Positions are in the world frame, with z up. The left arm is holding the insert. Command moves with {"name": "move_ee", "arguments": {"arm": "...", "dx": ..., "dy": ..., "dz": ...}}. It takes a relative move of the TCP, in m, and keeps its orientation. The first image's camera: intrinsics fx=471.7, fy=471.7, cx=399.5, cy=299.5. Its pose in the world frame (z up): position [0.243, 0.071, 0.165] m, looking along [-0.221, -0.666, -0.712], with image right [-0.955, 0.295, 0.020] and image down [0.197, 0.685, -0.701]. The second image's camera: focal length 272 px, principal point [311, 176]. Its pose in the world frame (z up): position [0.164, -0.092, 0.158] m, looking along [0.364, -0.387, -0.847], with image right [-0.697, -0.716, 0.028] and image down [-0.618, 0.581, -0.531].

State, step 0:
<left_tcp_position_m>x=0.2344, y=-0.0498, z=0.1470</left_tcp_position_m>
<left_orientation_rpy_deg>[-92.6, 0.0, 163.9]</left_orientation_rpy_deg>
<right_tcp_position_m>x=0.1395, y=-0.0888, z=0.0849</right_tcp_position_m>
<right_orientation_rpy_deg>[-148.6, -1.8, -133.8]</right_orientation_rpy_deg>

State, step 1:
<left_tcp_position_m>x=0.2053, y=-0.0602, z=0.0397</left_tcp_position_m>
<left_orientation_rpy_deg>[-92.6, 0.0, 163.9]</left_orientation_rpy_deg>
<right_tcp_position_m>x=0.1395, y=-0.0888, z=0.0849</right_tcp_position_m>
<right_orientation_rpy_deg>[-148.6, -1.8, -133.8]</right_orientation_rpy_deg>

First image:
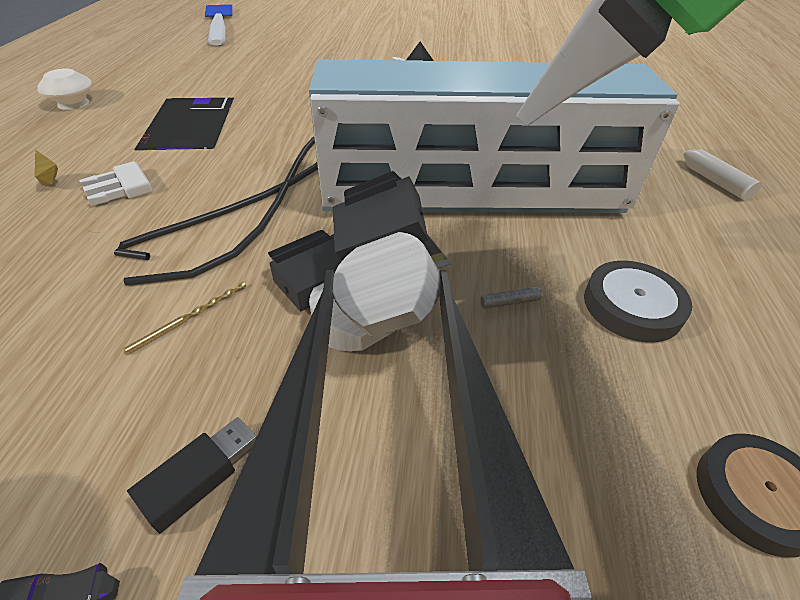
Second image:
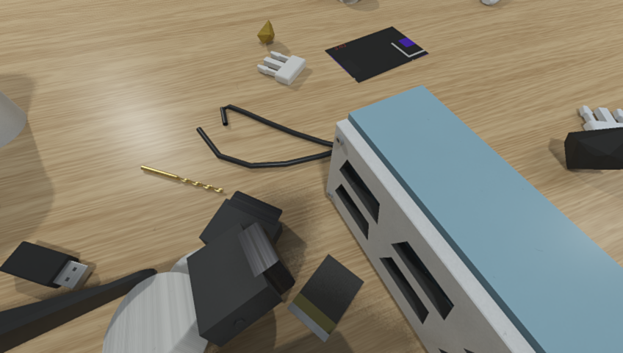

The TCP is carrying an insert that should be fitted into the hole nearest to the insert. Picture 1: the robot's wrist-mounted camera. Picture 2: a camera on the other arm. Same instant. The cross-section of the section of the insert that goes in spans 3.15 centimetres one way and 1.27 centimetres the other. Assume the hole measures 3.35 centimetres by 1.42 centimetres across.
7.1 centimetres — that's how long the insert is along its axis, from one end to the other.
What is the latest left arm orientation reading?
[-92.6, 0.0, 163.9]
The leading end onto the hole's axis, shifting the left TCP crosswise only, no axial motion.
{"name": "move_ee", "arguments": {"arm": "left", "dx": 0.0060, "dy": -0.0017, "dz": 0.0023}}
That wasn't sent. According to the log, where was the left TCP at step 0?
x=0.2344, y=-0.0498, z=0.1470
